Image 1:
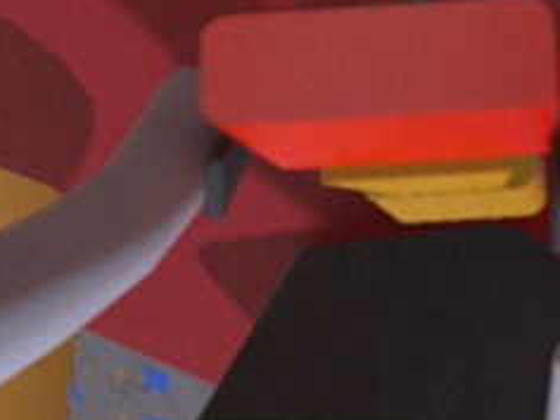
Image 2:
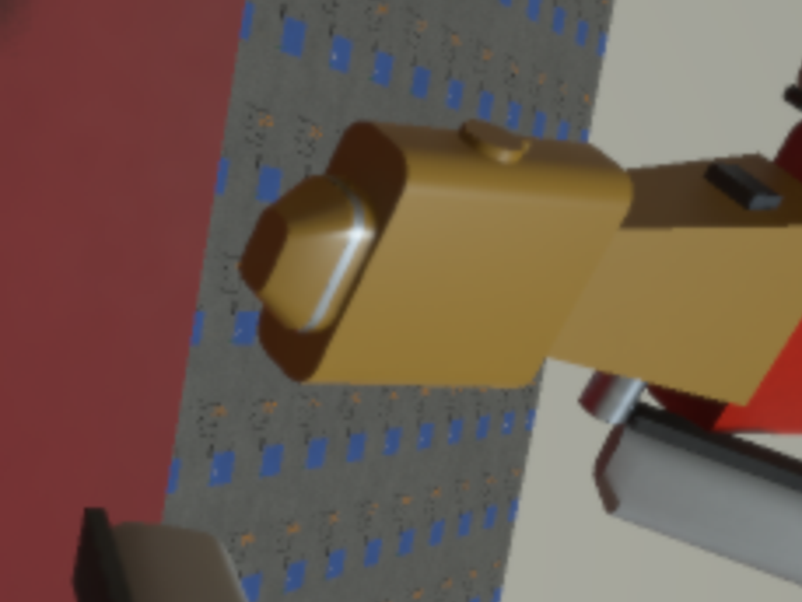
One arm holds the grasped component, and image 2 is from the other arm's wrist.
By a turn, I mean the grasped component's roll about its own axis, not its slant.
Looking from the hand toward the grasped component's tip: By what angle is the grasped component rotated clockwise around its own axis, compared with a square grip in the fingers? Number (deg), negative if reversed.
-8.3

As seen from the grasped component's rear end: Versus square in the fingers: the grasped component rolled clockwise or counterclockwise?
counterclockwise

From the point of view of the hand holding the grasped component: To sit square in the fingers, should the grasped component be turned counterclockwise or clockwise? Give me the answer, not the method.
clockwise

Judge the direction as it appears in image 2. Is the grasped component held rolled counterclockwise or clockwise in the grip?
clockwise
